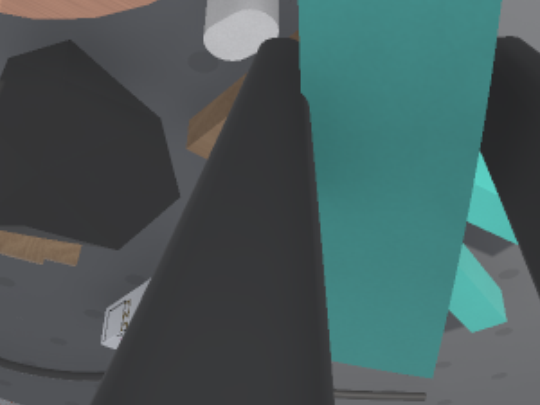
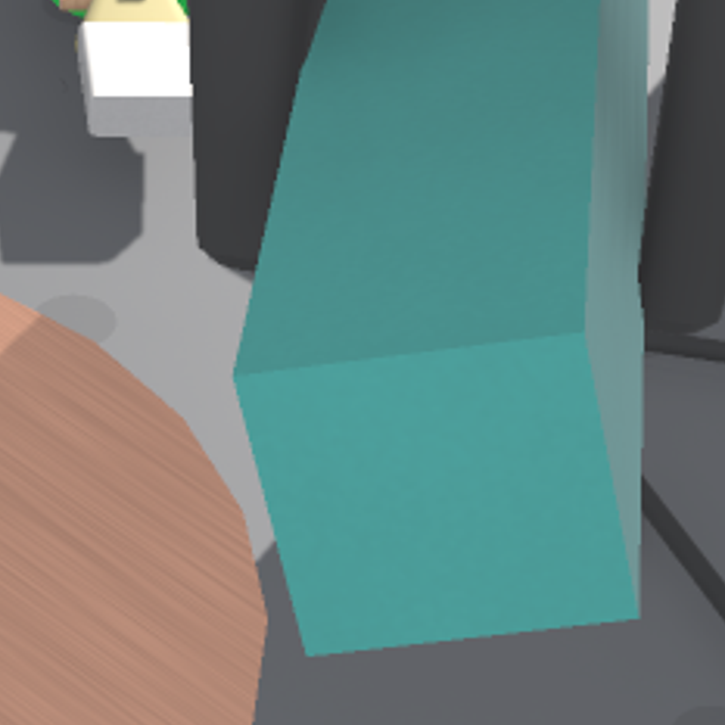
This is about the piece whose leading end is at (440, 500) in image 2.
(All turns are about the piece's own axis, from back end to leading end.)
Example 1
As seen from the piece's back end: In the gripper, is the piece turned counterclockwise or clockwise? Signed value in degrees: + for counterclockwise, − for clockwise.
-16.3
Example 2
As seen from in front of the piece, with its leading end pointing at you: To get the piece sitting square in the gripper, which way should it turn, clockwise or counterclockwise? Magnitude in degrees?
clockwise, 16.3°
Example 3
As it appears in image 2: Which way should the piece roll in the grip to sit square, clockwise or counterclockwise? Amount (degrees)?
clockwise, 16.3°
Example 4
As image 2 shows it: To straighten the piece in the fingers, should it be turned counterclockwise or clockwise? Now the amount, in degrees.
clockwise, 16.3°
